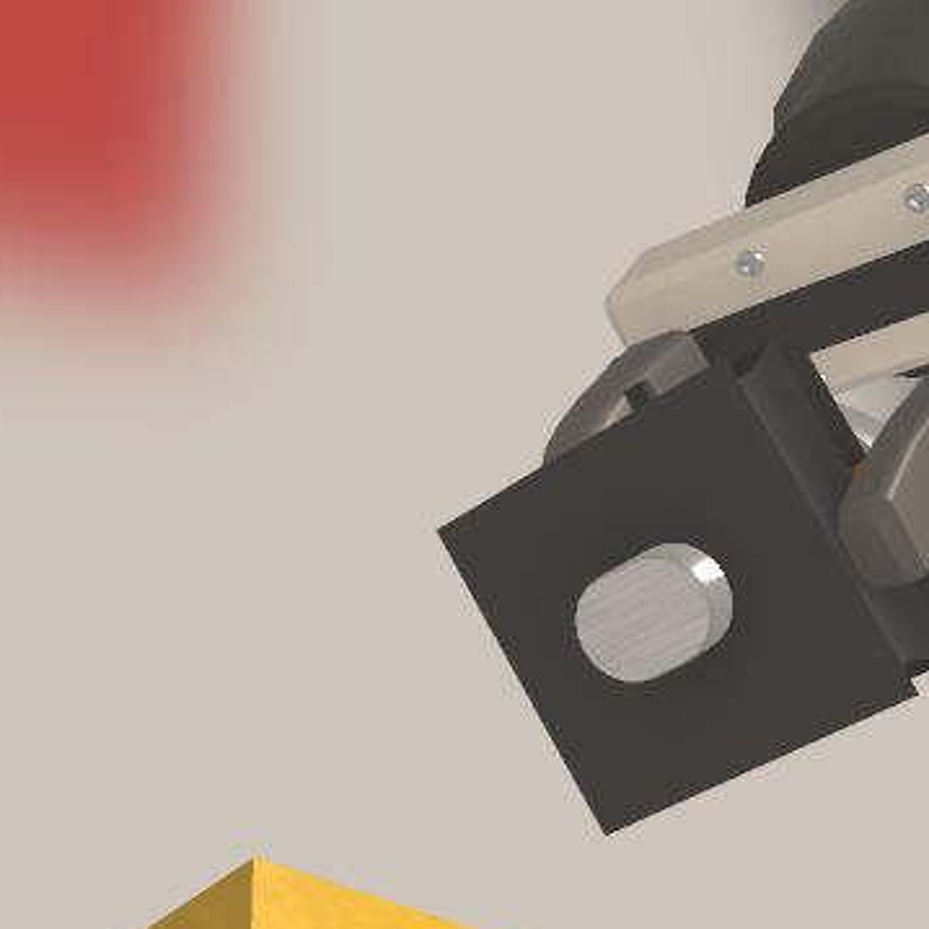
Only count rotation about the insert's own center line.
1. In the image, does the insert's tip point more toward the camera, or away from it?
Toward
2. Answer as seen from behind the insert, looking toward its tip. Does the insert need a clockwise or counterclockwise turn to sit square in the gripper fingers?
Counterclockwise
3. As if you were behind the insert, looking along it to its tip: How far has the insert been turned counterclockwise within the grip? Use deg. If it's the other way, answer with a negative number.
-10
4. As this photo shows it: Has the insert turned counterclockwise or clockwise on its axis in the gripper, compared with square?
Counterclockwise
